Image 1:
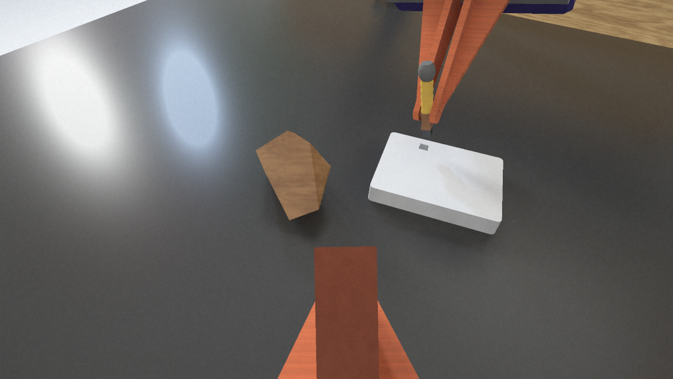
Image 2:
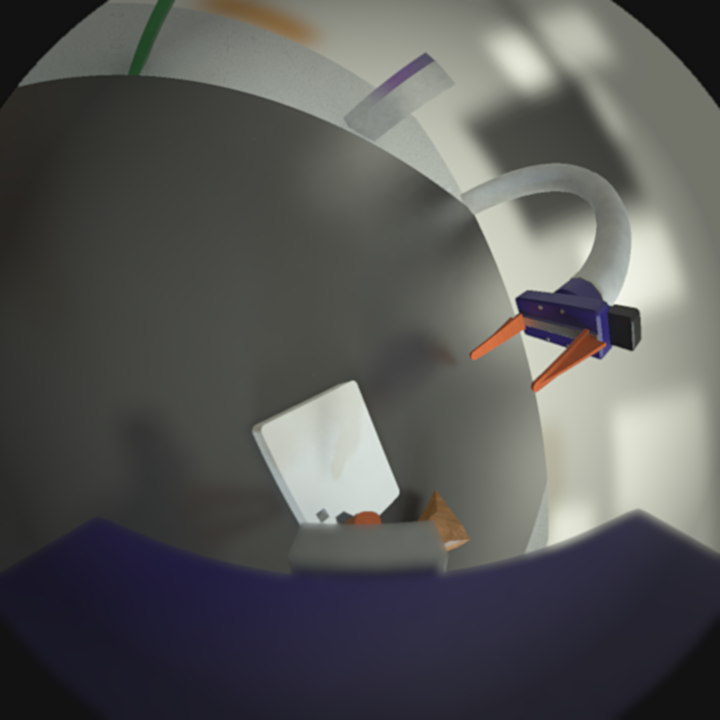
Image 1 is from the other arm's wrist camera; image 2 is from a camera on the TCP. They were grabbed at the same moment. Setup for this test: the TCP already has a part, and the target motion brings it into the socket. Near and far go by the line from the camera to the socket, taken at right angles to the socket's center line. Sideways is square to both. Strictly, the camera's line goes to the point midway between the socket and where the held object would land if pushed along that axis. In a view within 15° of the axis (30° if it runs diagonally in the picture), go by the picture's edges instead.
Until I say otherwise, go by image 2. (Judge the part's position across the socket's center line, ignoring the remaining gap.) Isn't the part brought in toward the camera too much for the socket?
No
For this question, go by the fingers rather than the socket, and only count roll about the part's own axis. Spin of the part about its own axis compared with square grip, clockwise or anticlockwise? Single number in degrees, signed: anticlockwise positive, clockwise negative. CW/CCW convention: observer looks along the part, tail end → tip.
10
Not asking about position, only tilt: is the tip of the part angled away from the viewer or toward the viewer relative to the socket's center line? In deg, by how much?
toward, 11 degrees
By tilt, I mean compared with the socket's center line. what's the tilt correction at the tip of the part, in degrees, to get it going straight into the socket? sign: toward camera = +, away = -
-11°
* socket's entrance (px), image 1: (424, 147)
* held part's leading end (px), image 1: (427, 134)
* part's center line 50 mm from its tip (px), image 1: (426, 68)
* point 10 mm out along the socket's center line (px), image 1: (427, 136)
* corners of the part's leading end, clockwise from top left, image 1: (424, 132), (432, 132), (430, 137), (422, 136)
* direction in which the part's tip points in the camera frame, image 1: [0.16, 0.76, 0.63]
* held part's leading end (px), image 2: (340, 518)
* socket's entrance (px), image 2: (323, 515)
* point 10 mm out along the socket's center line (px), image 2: (334, 519)
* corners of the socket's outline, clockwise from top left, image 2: (315, 514), (324, 507), (329, 516), (321, 523)
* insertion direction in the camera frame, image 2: [-0.68, 0.23, 0.70]
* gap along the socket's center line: 12.3 mm
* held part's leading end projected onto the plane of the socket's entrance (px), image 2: (325, 513)
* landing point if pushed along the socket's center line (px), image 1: (423, 148)
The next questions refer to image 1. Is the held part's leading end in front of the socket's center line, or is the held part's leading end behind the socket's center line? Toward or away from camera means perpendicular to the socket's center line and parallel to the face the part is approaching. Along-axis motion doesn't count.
in front
